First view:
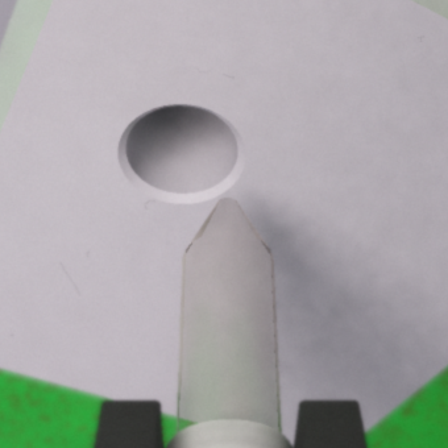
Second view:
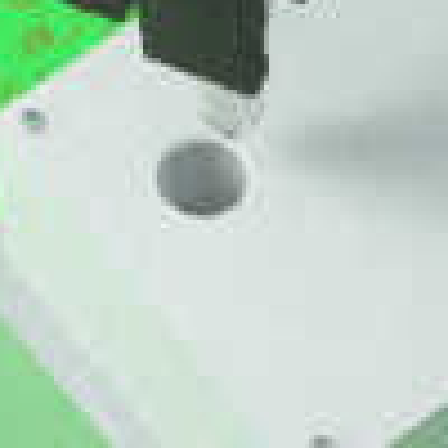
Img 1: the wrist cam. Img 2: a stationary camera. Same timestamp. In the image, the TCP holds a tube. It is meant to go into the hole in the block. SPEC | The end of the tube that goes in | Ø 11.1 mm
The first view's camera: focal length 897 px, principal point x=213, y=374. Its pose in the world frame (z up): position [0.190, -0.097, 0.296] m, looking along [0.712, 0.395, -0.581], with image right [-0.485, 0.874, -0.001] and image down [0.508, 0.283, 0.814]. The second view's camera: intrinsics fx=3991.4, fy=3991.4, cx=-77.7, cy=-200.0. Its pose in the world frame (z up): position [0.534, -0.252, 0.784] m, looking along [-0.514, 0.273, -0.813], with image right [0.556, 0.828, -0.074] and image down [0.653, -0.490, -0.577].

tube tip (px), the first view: x=227, y=205
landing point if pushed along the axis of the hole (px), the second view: x=232, y=152
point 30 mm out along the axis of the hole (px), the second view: x=202, y=81
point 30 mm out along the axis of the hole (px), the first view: x=176, y=340
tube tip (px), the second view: x=231, y=132
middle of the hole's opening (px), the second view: x=205, y=175
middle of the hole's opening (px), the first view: x=181, y=156
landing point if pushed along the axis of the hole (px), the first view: x=227, y=170
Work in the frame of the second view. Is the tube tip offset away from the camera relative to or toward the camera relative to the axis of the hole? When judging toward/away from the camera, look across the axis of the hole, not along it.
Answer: away
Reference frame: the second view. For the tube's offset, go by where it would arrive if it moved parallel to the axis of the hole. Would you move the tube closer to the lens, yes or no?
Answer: Yes
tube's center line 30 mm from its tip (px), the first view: x=228, y=401
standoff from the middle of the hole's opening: 6.5 mm
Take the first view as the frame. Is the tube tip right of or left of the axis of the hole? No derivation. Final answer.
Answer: right
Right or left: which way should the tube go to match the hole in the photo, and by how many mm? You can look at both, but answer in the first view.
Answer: Left, 5.9 mm
